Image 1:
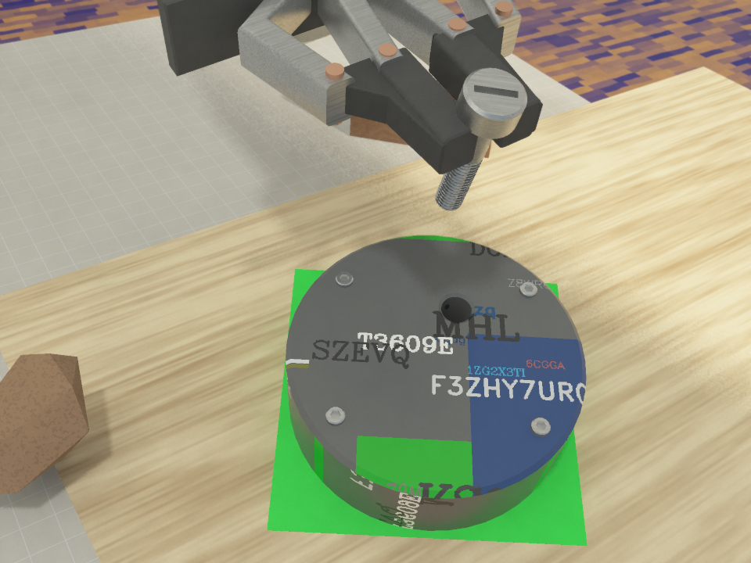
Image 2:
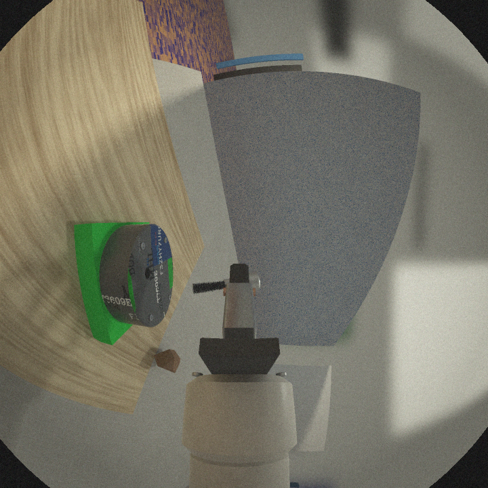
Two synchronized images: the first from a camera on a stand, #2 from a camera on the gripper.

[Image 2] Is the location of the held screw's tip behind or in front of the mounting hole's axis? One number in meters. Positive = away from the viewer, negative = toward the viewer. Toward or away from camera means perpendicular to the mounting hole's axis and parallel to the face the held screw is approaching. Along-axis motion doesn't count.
-0.0072

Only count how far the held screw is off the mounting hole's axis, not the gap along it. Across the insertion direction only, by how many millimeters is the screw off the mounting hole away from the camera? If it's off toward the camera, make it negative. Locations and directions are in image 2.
-7.2 mm

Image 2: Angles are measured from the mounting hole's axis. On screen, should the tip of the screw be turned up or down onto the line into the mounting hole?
up

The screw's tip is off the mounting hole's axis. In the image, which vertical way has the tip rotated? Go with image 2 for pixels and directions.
Down

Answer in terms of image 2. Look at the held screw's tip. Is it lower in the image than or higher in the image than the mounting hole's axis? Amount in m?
Lower, 0.0100 m

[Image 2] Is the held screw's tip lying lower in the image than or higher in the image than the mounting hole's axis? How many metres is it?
Lower, 0.0100 m

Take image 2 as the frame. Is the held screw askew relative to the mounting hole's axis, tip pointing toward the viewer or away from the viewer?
Toward

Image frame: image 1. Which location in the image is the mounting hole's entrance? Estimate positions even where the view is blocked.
[456, 307]

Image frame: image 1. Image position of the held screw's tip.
[448, 199]

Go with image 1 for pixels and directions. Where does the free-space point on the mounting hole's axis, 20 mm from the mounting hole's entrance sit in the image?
[466, 270]

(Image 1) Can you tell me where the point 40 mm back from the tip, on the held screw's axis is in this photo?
[488, 109]

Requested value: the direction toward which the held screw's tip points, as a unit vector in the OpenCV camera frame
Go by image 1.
[-0.16, 0.44, 0.88]

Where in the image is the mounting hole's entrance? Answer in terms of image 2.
[148, 273]

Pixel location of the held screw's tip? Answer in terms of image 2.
[193, 288]

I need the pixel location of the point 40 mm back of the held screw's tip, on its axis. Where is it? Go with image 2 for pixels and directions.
[248, 281]

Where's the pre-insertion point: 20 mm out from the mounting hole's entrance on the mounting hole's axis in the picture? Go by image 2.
[171, 274]

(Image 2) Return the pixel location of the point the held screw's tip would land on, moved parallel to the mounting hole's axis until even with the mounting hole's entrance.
[143, 285]

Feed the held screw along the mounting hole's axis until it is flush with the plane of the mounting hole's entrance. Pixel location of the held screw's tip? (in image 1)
[432, 280]
